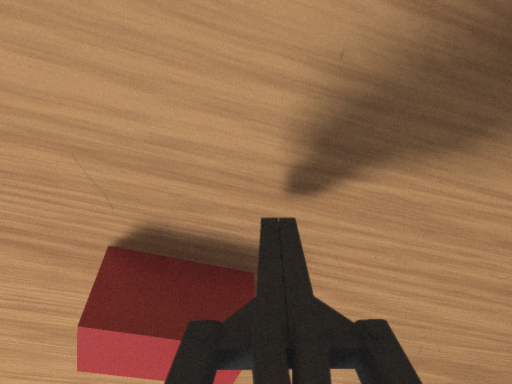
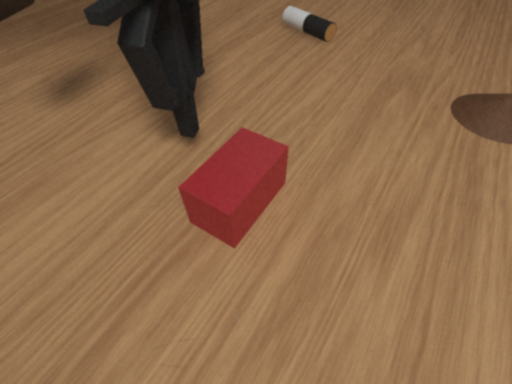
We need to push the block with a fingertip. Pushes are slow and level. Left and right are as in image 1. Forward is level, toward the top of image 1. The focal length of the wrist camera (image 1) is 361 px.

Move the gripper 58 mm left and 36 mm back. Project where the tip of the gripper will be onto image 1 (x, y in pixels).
(127, 294)

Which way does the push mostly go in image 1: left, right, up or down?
left

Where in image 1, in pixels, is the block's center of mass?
(170, 319)

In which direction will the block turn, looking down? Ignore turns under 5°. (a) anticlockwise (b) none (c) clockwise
a
